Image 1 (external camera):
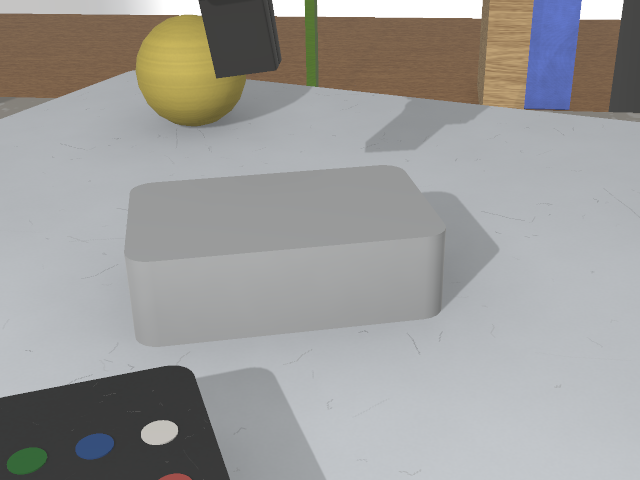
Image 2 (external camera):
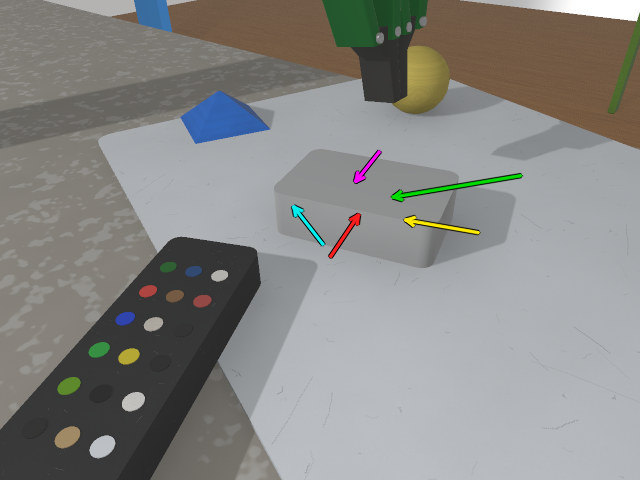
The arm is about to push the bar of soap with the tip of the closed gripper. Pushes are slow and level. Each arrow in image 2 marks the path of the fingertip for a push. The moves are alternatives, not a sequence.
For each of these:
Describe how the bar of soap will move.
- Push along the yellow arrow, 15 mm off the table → It slides, and turns clockwise by about 15° (seen from above).
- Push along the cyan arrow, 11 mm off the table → It slides, and turns clockwise by about 20° (seen from above).
